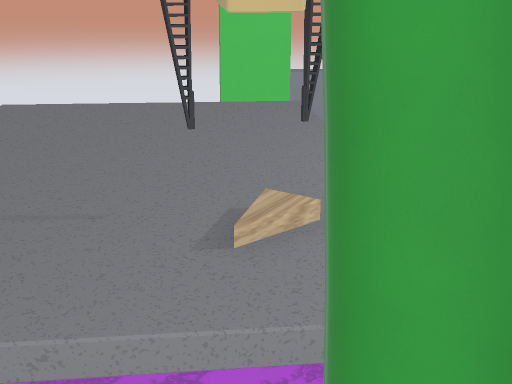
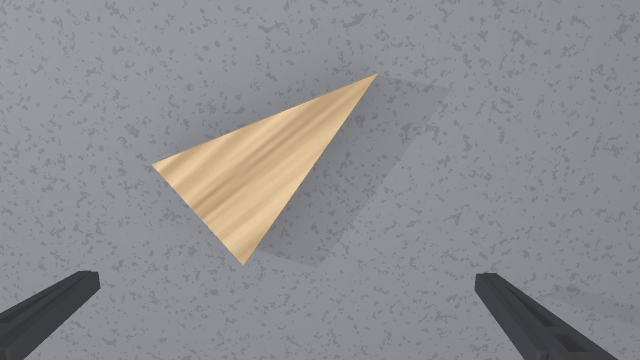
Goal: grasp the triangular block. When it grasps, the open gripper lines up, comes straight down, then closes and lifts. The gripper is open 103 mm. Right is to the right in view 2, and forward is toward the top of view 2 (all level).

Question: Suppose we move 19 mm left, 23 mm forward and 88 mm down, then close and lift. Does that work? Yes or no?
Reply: Yes

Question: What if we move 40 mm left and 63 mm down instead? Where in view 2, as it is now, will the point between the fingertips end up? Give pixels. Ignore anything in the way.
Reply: [205, 208]

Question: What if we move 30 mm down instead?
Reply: [294, 239]

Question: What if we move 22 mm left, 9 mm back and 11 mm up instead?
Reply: [198, 333]

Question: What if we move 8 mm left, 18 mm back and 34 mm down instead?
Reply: [274, 280]
